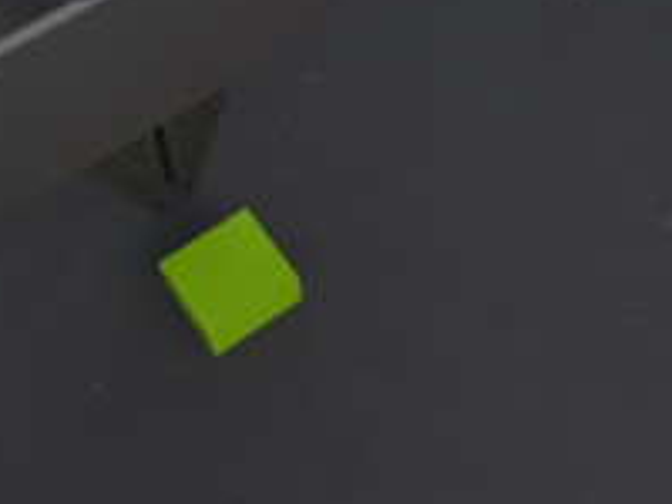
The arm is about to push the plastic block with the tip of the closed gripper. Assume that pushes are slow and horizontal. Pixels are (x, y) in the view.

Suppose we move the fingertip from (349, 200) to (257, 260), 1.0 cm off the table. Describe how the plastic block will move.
It slides along with almost no turn.

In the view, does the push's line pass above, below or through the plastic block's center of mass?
Through it
